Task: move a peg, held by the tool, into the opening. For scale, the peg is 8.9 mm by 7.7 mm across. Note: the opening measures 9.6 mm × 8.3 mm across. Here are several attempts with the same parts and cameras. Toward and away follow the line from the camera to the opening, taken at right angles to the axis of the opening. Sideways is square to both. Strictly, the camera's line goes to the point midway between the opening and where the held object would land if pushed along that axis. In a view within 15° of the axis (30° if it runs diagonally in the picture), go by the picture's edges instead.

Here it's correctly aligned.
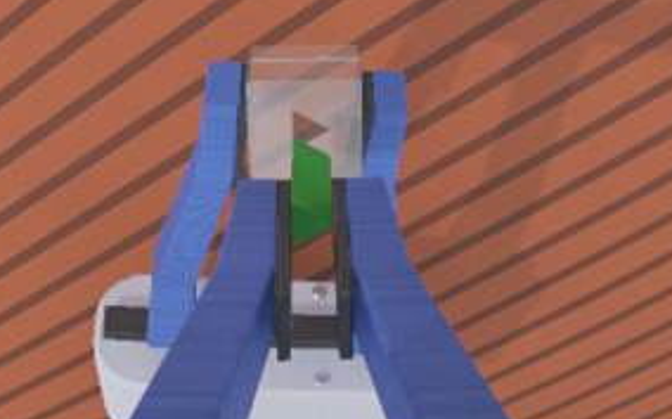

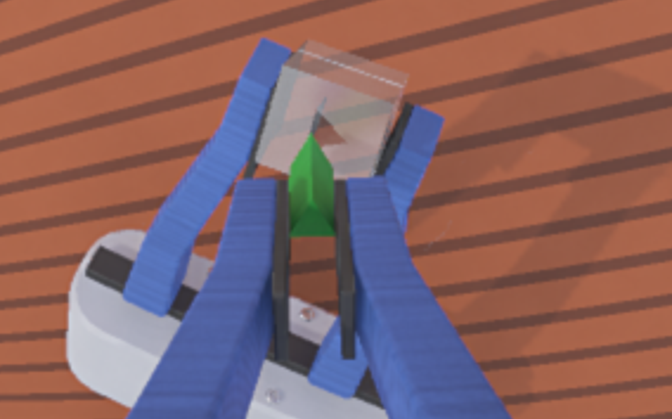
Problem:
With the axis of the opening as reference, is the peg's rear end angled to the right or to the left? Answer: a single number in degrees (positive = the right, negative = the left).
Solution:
14
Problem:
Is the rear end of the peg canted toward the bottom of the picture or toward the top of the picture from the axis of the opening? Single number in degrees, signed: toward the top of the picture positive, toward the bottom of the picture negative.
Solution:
-5
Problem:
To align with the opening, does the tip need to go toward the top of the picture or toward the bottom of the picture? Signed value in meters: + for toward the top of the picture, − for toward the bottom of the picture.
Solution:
0.0021
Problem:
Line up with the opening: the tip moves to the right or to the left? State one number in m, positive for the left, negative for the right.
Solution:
-0.0007
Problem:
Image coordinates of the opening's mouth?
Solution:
(322, 133)
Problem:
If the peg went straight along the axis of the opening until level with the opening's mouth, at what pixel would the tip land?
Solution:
(319, 142)
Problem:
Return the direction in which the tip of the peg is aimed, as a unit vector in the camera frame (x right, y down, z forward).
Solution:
[-0.03, -0.35, 0.94]

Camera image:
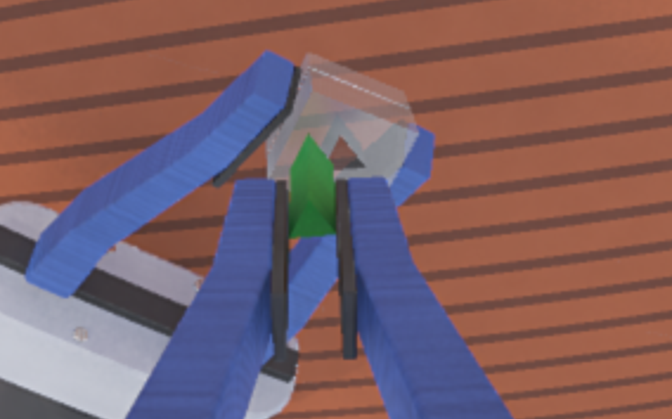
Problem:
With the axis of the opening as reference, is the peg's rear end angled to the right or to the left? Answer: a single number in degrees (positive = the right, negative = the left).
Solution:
-2
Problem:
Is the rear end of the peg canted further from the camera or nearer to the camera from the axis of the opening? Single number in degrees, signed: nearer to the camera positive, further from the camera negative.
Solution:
1
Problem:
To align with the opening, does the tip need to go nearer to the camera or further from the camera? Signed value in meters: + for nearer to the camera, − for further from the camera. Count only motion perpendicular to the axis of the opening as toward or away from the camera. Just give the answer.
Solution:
-0.0042
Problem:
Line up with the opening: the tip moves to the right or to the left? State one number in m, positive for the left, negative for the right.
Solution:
-0.0065
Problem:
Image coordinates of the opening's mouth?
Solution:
(342, 158)
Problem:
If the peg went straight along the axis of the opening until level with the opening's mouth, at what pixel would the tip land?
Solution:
(309, 144)
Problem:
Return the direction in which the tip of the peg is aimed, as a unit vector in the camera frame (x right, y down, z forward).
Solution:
[-0.03, -0.35, 0.94]

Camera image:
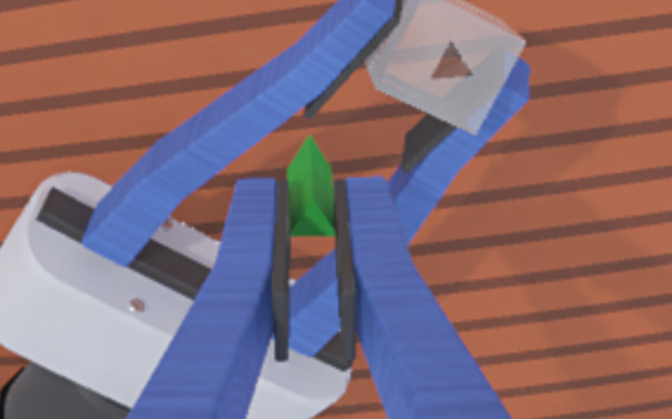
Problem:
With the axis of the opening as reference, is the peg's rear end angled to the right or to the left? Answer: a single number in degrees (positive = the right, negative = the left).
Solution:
-4
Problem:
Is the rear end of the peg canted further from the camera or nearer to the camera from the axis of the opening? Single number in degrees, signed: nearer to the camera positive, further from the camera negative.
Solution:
-4
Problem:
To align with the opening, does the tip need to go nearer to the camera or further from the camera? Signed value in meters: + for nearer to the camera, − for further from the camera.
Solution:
0.0033
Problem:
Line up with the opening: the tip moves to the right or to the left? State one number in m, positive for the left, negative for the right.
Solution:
-0.0347
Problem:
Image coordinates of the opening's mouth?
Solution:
(451, 65)
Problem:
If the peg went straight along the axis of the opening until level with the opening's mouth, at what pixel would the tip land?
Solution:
(307, 142)
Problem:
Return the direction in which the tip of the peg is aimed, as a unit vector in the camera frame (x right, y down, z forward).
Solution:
[-0.05, -0.33, 0.94]

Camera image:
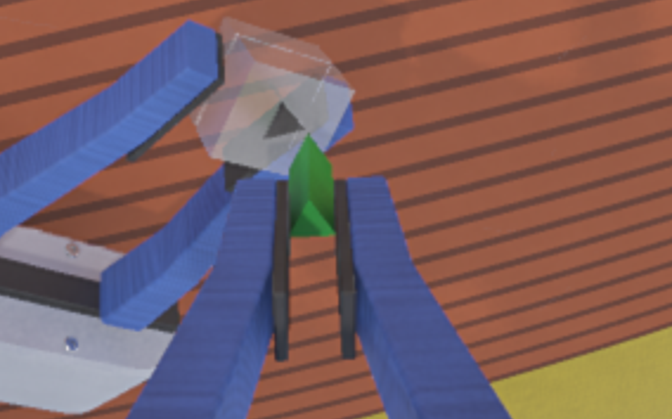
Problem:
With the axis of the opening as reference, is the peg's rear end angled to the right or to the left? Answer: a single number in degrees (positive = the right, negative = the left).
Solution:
-13
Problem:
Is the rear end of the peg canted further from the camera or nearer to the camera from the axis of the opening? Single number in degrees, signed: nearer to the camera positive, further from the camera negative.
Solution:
16
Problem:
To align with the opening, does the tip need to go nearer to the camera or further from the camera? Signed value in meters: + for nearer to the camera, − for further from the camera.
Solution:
0.0037
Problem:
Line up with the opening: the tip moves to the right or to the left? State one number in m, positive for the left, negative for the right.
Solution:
0.0009
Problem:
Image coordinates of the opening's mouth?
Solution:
(283, 123)
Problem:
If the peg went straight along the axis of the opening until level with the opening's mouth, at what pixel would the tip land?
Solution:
(294, 132)
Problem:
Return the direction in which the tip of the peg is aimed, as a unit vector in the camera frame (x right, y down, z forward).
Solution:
[-0.03, -0.35, 0.94]

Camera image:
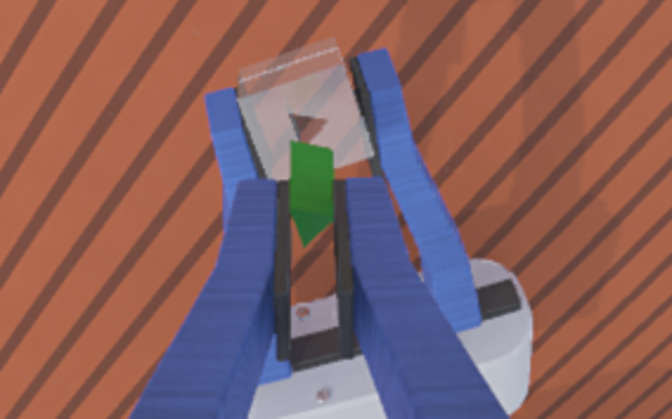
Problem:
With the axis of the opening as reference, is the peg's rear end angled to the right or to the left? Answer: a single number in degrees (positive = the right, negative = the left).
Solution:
-3
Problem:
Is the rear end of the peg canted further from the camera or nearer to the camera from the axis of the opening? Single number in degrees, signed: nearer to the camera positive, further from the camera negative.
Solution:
-3
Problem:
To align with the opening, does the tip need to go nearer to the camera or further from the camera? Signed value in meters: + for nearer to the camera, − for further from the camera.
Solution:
-0.0017
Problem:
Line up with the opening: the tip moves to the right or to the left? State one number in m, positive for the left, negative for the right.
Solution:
-0.0003
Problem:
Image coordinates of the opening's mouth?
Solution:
(306, 128)
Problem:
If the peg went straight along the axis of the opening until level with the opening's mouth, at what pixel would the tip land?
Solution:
(304, 121)
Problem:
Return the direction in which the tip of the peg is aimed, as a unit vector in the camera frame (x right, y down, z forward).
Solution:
[-0.03, -0.35, 0.94]

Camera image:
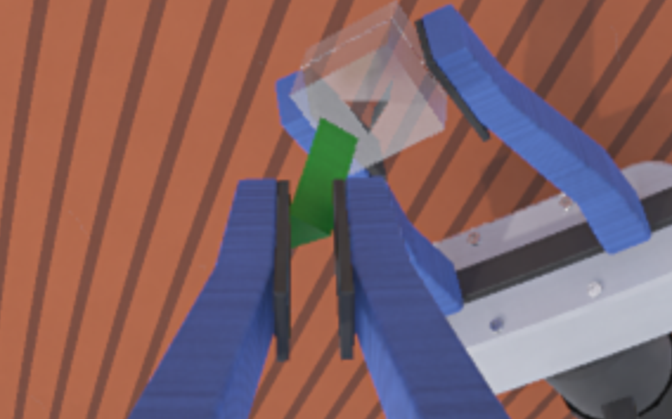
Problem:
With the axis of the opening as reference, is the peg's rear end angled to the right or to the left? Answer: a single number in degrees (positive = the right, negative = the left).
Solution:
-2
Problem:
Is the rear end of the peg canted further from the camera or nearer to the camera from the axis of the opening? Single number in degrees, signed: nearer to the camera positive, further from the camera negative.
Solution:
-7
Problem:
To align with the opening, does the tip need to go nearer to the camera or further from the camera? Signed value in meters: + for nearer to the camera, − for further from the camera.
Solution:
-0.0005
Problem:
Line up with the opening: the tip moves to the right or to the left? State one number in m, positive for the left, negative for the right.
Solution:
-0.0057
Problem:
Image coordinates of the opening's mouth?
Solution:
(367, 112)
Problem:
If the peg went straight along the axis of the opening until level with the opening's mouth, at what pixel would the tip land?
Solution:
(341, 104)
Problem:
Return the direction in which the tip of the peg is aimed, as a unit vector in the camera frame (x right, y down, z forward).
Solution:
[0.19, -0.55, 0.81]

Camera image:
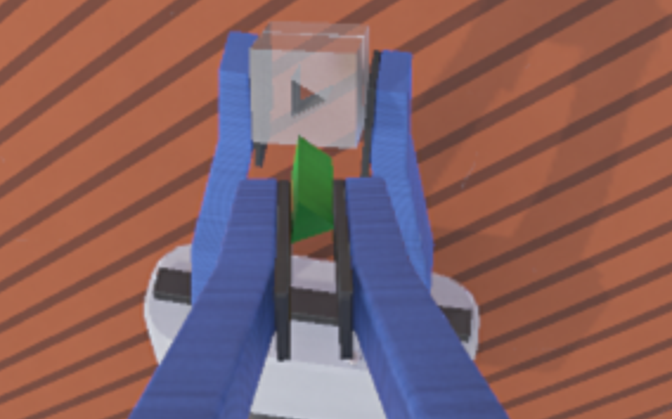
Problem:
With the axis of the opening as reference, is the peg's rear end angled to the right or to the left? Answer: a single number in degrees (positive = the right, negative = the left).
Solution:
10
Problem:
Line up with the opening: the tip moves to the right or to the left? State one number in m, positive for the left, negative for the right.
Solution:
0.0063
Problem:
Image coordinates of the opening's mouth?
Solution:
(302, 99)
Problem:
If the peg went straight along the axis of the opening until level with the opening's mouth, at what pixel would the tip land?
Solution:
(329, 107)
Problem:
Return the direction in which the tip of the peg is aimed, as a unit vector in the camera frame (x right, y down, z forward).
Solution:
[-0.03, -0.35, 0.94]
